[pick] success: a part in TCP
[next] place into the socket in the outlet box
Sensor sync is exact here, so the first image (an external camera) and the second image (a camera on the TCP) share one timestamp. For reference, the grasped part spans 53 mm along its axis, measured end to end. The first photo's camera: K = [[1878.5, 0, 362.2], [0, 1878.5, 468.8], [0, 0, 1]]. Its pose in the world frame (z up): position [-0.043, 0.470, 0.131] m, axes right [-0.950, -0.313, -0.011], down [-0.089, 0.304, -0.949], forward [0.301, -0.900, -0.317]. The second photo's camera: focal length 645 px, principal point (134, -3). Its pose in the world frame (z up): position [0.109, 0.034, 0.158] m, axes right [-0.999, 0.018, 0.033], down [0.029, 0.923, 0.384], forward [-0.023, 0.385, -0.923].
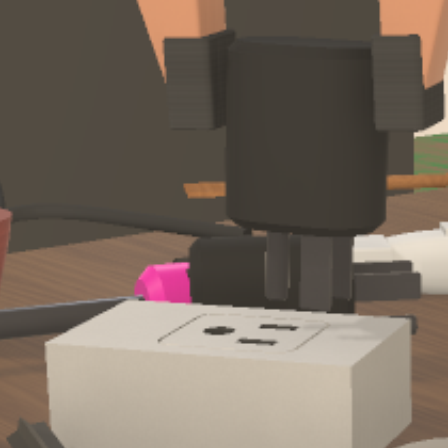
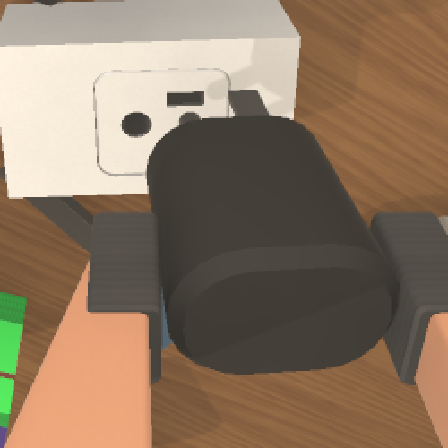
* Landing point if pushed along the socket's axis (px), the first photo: (303, 330)
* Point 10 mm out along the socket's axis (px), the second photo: (165, 150)
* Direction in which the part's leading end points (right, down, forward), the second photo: [-0.07, -0.36, 0.93]
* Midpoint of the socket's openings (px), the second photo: (162, 123)
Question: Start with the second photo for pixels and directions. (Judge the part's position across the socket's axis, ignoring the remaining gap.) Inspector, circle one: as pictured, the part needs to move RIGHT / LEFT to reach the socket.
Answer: Left
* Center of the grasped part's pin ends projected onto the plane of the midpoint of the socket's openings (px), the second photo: (212, 103)
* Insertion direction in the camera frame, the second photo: [-0.03, -0.38, 0.92]
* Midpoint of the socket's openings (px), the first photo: (245, 332)
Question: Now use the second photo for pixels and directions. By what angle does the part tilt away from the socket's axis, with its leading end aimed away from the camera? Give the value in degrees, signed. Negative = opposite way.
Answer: 1.1
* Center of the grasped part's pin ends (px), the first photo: (303, 301)
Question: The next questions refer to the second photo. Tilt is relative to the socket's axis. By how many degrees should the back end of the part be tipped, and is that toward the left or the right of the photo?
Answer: 2.4°, toward the left.
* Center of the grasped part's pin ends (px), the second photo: (216, 119)
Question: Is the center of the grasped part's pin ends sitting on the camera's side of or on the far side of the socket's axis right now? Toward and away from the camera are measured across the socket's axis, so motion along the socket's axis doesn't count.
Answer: Camera's side
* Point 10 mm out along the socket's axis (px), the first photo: (243, 285)
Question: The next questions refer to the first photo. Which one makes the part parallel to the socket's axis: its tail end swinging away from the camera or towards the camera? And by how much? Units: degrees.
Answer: Towards, 0.6 degrees
